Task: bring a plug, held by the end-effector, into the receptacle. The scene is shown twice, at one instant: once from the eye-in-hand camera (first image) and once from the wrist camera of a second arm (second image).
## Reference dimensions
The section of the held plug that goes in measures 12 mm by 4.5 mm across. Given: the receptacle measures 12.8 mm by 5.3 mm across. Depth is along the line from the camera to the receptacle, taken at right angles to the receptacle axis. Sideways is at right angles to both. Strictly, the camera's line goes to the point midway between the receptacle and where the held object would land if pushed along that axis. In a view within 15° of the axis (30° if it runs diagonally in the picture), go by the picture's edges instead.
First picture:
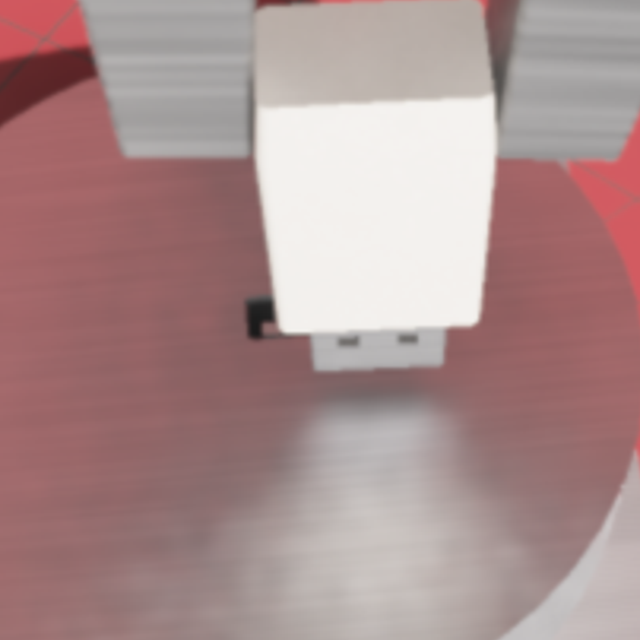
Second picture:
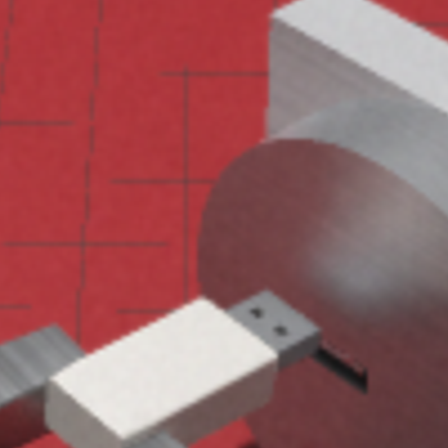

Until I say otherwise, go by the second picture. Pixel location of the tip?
(292, 319)
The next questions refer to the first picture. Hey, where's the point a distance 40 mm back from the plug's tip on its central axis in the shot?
(372, 82)
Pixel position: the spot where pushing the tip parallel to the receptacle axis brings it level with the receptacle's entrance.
(377, 373)
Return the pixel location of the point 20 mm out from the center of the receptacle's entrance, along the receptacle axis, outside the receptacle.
(302, 183)
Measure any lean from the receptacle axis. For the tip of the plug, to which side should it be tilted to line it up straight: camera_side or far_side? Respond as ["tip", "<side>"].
["tip", "camera_side"]
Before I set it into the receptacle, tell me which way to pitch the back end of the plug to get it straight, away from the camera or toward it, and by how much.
Away from the camera by 5°
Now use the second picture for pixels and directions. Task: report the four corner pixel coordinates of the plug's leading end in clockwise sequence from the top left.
(267, 288), (322, 328), (318, 351), (263, 310)
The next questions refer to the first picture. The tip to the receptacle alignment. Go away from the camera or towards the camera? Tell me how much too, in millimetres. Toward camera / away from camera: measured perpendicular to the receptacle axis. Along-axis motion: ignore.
away, 7.3 mm
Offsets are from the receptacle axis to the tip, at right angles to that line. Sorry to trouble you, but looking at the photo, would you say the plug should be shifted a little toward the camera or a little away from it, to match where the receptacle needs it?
away
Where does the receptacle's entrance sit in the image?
(310, 312)
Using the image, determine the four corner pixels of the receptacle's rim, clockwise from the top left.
(244, 296), (372, 284), (378, 328), (247, 341)
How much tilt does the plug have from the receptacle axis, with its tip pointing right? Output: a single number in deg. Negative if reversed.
1
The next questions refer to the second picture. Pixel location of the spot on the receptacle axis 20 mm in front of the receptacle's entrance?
(244, 420)
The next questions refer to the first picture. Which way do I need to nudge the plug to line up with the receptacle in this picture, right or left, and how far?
Left, 6.3 mm
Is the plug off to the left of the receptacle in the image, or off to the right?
It's off to the right.
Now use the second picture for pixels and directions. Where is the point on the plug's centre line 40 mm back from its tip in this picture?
(100, 420)
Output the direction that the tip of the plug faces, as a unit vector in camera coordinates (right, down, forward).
[0.76, -0.32, 0.57]
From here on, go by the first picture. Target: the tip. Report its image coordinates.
(377, 347)
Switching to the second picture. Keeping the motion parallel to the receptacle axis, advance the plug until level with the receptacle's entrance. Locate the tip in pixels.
(313, 307)
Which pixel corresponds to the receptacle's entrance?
(337, 362)
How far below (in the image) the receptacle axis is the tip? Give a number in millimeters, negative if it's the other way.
-9.3
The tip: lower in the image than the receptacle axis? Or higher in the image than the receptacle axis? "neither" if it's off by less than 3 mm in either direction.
higher
